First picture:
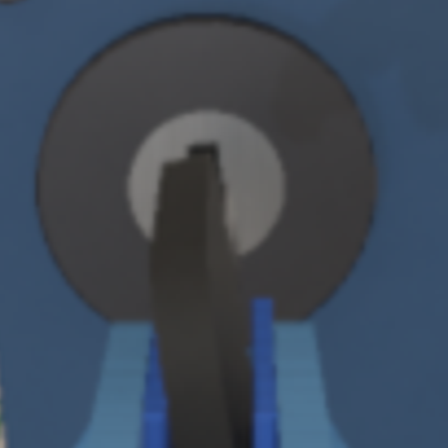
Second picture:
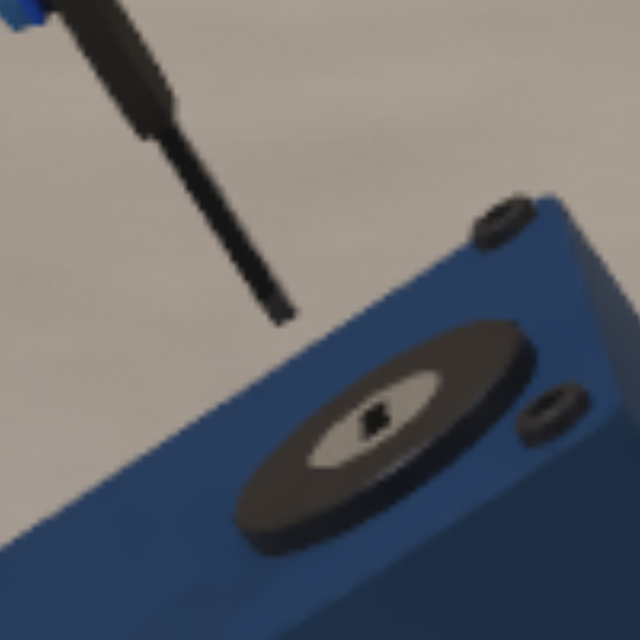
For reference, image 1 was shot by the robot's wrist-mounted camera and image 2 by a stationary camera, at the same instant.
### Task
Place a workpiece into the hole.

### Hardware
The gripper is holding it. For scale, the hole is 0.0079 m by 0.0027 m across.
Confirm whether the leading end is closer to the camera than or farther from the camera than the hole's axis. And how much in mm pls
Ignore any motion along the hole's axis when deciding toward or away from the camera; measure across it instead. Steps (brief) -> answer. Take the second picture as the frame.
The second picture: leading end at (287, 319), hole at (375, 420)
The first picture: leading end at (221, 215), hole at (206, 187)
Let g be the gap along the axis, d the offset away from the second picture's camera, and s the offset to the right in the second picture
s ≈ -1.1 mm
In the second picture it looks 11.2 mm out along the axis: 0.96 g + 0.27 d = 11.2
In the first picture it looks 2.2 mm out along the axis: 0.26 g + 0.95 d + 0.16 s = 2.2
Solving: g = 11.9 mm, d = -0.7 mm
Answer: 0.7 mm closer
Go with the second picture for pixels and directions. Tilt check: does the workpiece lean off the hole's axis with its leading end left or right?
left
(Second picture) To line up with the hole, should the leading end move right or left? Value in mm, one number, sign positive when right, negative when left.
1.1
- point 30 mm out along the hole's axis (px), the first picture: (216, 303)
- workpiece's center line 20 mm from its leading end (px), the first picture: (219, 317)
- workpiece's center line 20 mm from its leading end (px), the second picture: (161, 120)
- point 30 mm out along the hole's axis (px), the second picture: (175, 137)
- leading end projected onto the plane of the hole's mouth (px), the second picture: (365, 430)
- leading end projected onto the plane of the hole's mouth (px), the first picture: (217, 176)
